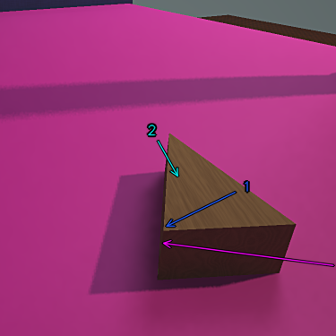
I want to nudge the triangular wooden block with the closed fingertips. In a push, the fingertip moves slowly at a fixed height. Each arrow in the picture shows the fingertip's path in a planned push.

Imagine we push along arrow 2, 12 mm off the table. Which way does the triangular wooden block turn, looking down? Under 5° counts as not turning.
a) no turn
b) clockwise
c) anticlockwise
a
